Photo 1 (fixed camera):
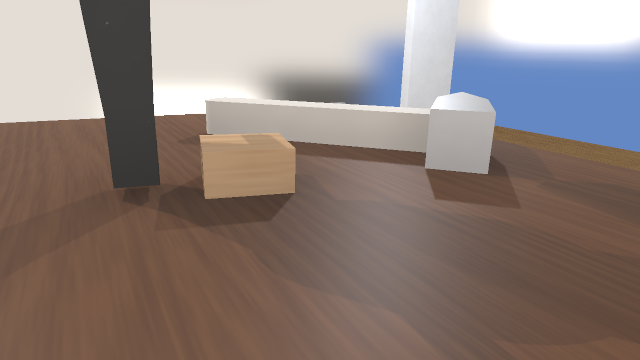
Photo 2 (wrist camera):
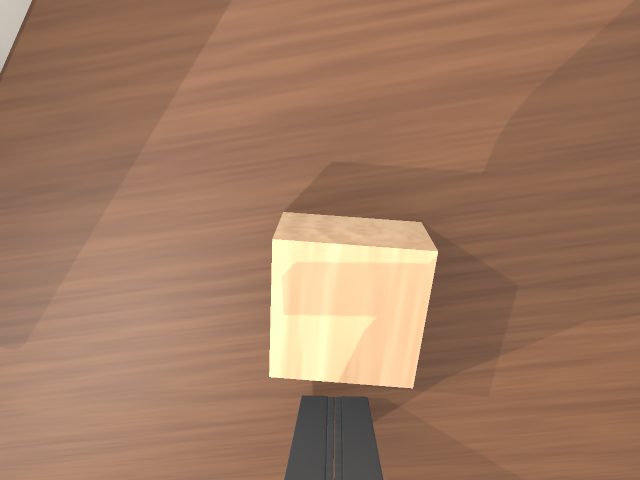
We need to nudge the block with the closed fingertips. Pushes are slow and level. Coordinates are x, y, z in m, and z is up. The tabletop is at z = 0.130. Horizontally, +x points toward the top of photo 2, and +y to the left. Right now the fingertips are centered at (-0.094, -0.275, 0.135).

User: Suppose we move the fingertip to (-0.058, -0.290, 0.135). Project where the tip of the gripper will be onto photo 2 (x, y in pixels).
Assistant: (391, 318)

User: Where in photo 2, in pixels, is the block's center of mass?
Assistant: (346, 298)

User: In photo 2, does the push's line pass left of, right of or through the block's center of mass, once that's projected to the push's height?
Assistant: Right of it

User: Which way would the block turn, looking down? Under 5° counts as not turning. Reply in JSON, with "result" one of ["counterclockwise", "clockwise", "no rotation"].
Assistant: {"result": "counterclockwise"}

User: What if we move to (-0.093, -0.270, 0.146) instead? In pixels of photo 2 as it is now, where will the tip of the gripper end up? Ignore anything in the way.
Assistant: (316, 445)
